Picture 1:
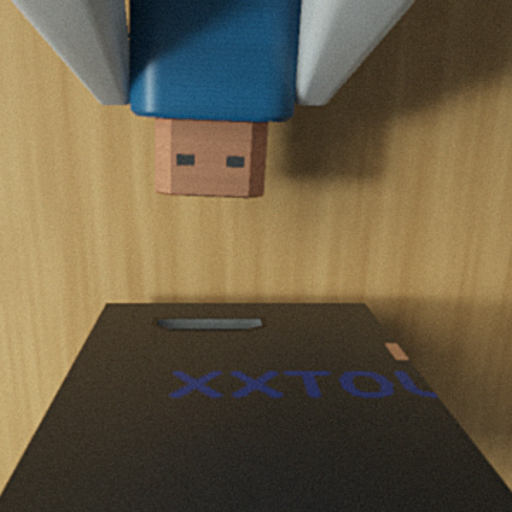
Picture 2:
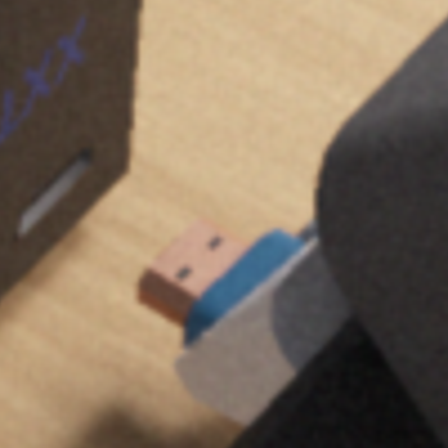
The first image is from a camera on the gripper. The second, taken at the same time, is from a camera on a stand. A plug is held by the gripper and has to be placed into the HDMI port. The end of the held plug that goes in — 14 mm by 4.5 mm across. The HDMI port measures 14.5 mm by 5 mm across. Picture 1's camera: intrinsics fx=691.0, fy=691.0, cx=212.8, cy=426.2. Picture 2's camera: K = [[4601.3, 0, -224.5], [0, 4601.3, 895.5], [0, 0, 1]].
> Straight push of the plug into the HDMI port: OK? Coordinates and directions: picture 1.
Not yet. Tilt the plug's rear end 2.0° left, pivoting on its tip. Then push it straight in.

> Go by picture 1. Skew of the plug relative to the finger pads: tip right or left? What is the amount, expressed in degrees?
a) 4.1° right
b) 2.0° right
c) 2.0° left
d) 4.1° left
c

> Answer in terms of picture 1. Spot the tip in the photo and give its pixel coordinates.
(209, 194)

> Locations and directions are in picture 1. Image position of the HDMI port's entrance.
(209, 324)

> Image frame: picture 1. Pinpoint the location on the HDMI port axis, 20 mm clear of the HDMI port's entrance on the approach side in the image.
(208, 171)

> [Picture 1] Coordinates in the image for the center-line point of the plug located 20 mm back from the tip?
(215, 15)

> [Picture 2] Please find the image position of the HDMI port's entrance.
(57, 186)

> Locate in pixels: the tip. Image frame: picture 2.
(170, 253)

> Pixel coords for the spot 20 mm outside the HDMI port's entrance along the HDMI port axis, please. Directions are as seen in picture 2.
(189, 264)

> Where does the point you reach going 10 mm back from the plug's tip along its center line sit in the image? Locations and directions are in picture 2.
(236, 293)

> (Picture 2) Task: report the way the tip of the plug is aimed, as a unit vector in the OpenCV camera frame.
[-0.76, -0.53, 0.38]

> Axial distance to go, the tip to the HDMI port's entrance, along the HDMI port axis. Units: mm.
17.2 mm

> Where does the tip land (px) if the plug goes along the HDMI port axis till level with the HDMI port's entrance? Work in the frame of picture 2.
(56, 186)

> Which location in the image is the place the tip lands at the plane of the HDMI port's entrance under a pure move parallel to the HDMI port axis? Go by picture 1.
(209, 324)

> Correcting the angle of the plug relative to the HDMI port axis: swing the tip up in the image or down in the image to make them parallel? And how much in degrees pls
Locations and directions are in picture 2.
Down, 1.0°
